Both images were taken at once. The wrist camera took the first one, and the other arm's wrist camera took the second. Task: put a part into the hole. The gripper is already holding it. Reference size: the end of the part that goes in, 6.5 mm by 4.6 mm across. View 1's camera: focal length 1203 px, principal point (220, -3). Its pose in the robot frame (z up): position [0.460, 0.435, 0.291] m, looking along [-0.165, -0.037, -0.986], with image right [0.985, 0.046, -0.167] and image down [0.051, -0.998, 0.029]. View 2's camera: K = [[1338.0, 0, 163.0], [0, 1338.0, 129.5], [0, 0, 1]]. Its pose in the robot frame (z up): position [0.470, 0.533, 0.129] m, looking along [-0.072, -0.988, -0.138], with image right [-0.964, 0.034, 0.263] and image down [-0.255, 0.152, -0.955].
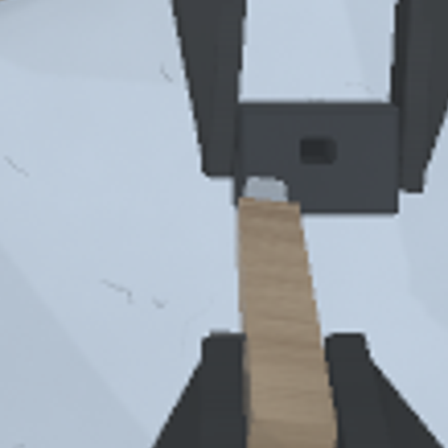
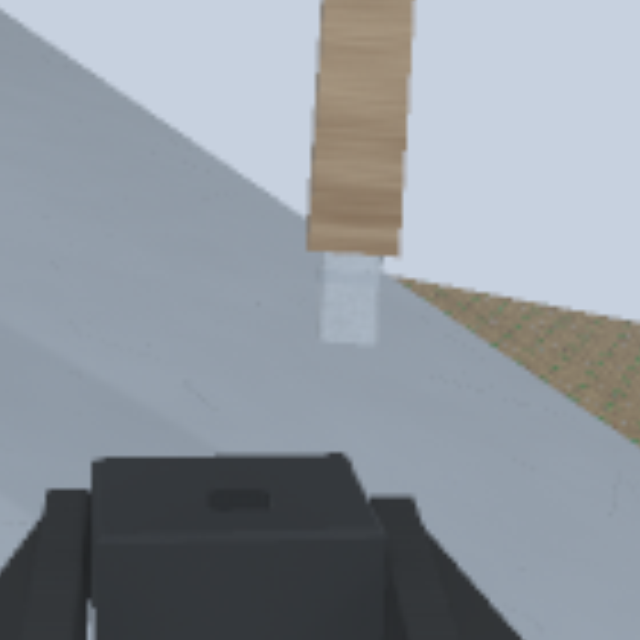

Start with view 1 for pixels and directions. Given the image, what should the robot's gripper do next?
Swing the part's tail end 4.6 degrees to the right and 13.5 degrees toward the top of the picture, pivoting on its tip. Roll it 6.4 degrees anticlockwise, as seen from its tail end. Move the part 11.8 mm to the right and 4.3 mm toward the top of the picture. Then push it straight in.
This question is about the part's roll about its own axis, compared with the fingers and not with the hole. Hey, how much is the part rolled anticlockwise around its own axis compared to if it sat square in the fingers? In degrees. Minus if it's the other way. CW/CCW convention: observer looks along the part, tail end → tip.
-8.9
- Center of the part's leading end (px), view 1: (264, 190)
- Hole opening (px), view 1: (318, 151)
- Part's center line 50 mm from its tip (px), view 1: (281, 349)
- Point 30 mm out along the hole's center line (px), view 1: (351, 178)
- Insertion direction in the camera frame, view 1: [-0.09, -0.01, 1.00]
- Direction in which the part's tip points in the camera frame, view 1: [-0.01, -0.25, 0.97]
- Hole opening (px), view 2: (238, 499)
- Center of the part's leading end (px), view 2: (345, 341)
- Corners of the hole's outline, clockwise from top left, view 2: (204, 490), (267, 488), (274, 509), (209, 511)
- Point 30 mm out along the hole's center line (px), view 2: (244, 223)
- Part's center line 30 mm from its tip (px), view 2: (363, 62)
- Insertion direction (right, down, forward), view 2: [-0.01, 0.98, 0.18]
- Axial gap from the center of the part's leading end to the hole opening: 15.8 mm
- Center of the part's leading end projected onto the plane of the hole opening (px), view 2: (340, 479)
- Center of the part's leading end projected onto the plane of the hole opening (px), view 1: (253, 175)
